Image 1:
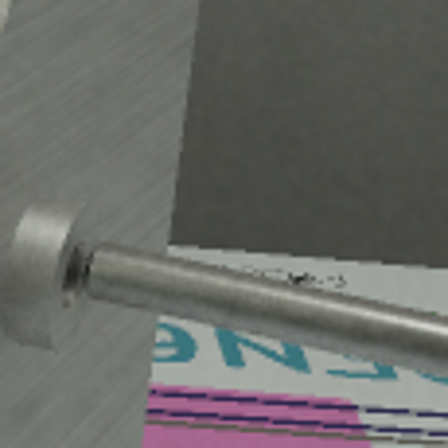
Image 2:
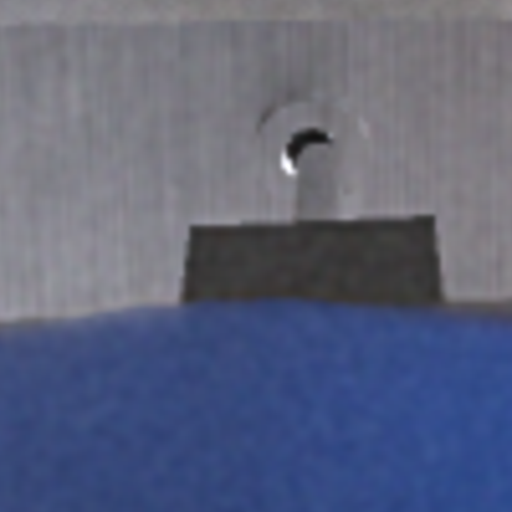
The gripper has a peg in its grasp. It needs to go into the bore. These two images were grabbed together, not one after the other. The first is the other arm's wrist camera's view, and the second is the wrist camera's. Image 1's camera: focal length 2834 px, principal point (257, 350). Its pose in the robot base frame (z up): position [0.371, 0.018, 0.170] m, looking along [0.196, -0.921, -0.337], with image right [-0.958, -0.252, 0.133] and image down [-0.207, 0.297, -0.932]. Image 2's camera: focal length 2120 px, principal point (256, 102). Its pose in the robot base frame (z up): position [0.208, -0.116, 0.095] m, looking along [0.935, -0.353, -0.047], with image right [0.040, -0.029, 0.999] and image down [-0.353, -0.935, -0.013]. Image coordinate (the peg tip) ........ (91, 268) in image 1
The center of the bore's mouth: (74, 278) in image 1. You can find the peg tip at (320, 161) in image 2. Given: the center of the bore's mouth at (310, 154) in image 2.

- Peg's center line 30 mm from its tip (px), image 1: (424, 342)
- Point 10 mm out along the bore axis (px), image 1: (183, 302)
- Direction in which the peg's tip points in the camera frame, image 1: [-0.96, -0.22, 0.18]
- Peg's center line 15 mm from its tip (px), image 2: (317, 215)
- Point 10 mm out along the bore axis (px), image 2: (309, 188)
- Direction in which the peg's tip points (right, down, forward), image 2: [0.05, -0.37, 0.93]
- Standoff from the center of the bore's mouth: 1.3 mm
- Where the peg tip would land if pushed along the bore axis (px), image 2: (320, 157)
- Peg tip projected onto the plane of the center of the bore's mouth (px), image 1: (77, 265)
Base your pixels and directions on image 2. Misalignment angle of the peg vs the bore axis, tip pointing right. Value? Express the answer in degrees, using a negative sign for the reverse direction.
0.7
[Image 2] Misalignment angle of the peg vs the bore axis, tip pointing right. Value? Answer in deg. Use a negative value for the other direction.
0.7
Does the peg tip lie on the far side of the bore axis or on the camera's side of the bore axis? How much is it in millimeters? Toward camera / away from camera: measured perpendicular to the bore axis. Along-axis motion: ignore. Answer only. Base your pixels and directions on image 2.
Far side, 0.2 mm
